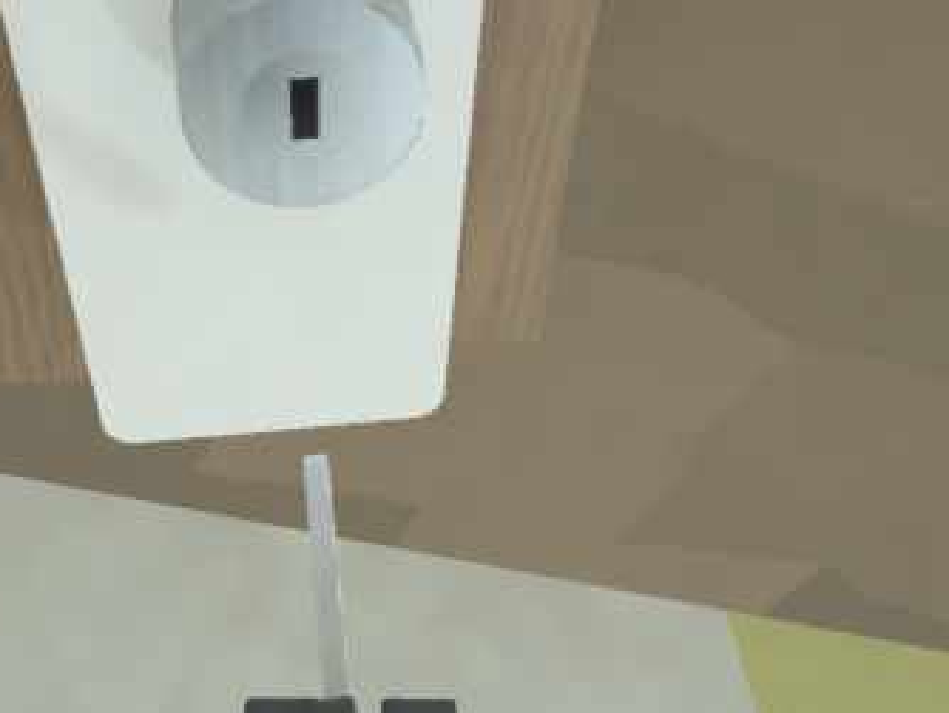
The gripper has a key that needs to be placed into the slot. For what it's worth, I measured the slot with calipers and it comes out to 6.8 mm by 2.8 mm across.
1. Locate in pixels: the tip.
[316, 460]
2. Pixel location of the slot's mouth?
[304, 109]
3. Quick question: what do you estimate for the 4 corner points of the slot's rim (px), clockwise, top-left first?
[288, 78], [319, 76], [320, 138], [291, 140]
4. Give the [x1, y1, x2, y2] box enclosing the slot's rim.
[288, 76, 320, 140]
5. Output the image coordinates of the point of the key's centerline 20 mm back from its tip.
[330, 606]
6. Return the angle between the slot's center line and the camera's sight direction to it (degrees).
36.8
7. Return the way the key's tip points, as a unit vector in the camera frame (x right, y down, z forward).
[-0.09, -0.86, 0.50]
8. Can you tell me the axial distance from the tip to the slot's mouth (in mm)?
15.0
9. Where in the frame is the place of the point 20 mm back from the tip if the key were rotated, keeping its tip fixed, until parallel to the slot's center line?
[337, 607]
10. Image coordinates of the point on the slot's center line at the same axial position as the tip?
[322, 216]
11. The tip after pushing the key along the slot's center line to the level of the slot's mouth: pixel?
[302, 361]
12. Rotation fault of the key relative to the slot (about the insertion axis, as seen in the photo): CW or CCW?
CCW
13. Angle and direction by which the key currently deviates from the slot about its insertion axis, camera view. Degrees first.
6.1° counterclockwise
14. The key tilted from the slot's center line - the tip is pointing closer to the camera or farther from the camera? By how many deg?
1.0° farther
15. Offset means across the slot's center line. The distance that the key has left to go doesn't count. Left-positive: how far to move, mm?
-4.4 mm
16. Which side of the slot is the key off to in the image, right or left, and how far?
Left, 4.4 mm
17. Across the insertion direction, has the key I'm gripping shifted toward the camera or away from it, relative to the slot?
It has shifted away from the camera.
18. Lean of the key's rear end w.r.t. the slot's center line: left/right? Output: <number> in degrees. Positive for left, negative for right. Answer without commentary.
2.1
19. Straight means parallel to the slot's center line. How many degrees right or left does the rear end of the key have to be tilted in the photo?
2.1° right.
